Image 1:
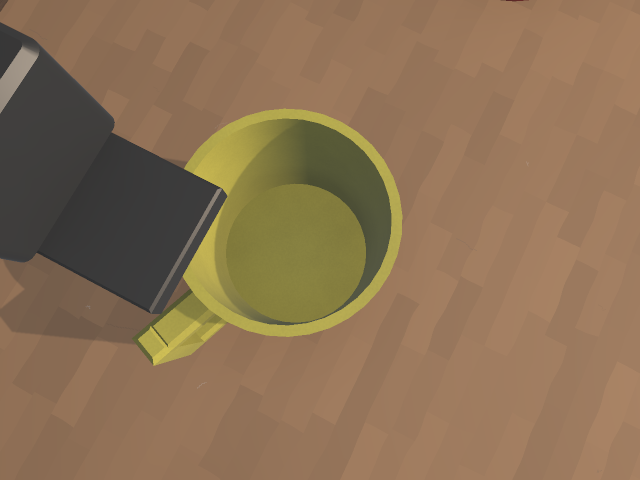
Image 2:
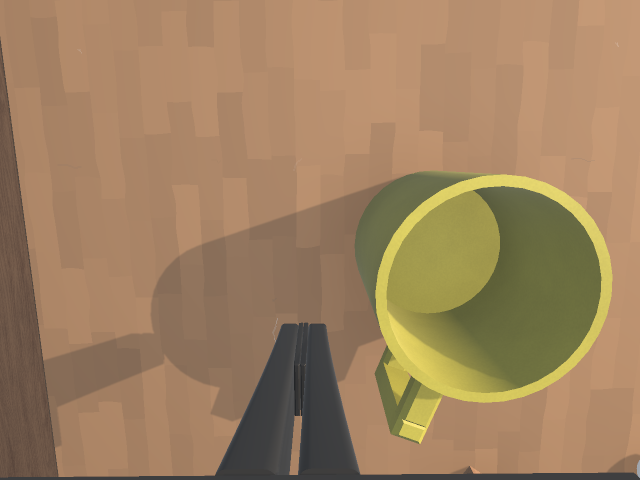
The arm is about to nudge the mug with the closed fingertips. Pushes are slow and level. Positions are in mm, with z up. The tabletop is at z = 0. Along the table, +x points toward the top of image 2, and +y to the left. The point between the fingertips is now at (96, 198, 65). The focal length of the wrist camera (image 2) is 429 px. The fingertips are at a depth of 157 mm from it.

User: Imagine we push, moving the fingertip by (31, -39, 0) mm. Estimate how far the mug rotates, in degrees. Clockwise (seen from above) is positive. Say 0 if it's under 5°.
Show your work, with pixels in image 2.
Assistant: The push goes from (304, 343) to (413, 262).
In image 2, it goes mostly right.
The center of mass is at (443, 274). Projected to the push's height, it's at (467, 295).
The push's line passes above the center of mass.
Pushing right, above the center of mass, turns it clockwise.
Answer: 27
